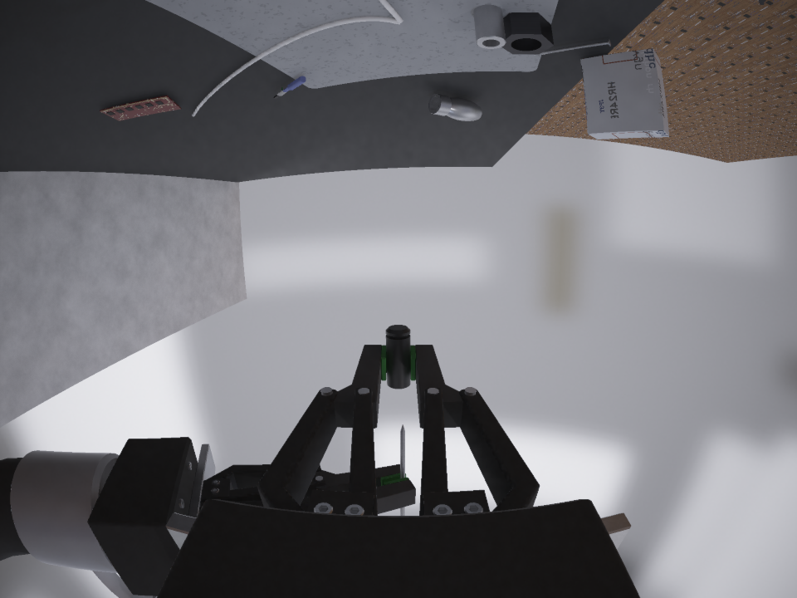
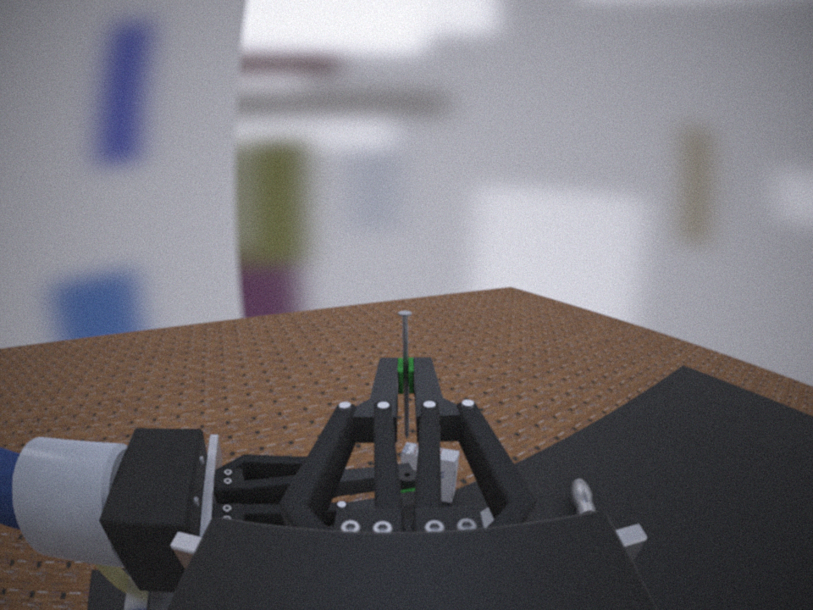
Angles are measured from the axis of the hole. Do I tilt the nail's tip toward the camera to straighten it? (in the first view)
Yes.
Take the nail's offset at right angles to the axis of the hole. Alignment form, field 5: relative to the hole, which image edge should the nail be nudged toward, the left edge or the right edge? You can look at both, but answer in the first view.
Left edge
